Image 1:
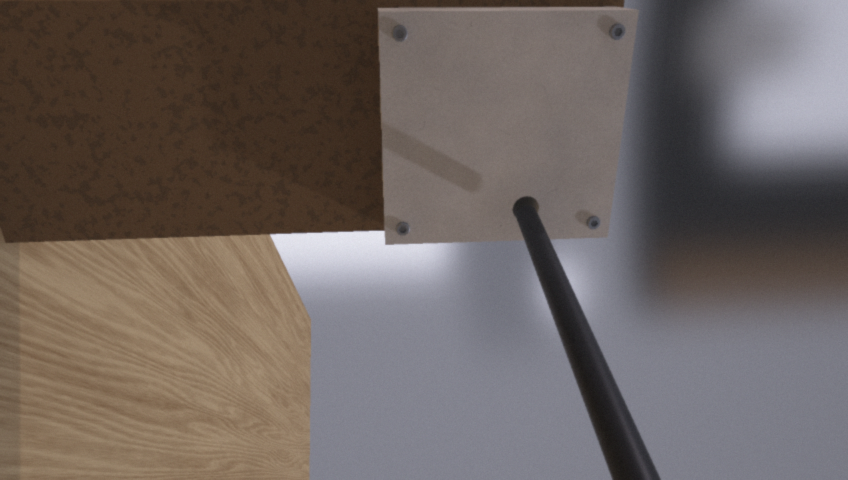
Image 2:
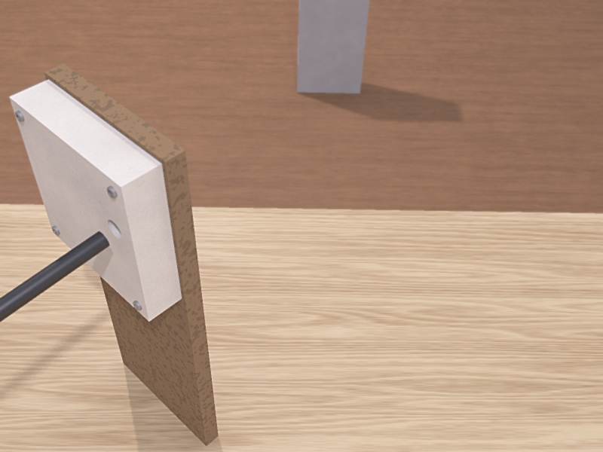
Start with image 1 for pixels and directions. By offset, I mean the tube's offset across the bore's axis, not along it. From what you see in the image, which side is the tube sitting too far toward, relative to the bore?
The left

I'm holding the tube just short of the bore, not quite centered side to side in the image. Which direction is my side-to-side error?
Leftward.

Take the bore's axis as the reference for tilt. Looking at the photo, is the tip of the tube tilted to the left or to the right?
To the right.

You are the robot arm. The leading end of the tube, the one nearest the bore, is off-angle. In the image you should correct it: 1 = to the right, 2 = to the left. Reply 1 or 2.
2

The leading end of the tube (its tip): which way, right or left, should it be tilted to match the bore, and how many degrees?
Left, 5°
